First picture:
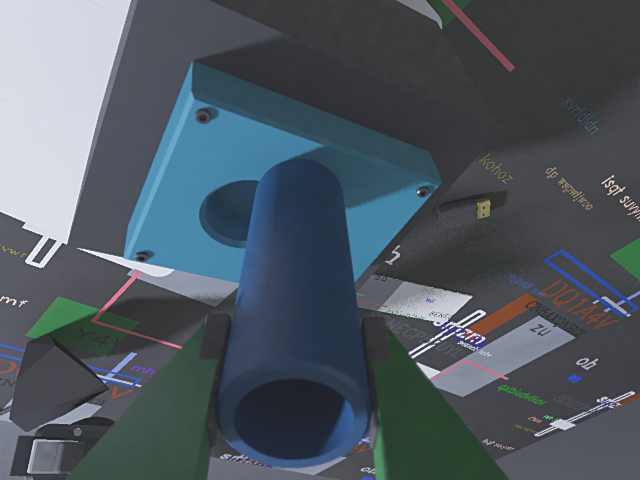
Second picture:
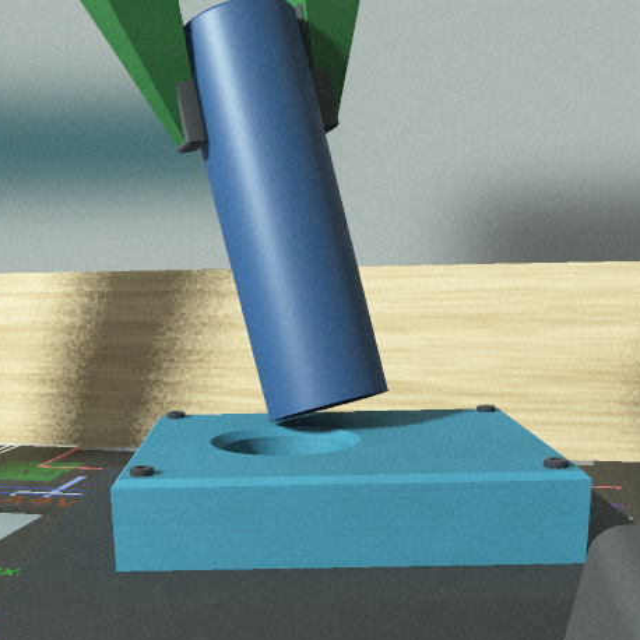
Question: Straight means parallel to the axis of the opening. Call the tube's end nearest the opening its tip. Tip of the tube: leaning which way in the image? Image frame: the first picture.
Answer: Right
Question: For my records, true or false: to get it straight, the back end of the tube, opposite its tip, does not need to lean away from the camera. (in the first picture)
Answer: False
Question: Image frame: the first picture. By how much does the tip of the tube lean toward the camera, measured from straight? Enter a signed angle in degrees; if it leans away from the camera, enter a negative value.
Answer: -17°
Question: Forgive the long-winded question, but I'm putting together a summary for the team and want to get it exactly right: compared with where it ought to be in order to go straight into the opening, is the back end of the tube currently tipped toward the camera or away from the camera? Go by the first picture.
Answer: Toward
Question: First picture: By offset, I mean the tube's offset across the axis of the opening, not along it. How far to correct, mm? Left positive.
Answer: 18.1 mm
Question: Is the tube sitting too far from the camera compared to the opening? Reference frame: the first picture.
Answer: No
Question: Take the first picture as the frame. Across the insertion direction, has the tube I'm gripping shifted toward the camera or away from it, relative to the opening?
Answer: It has shifted toward the camera.
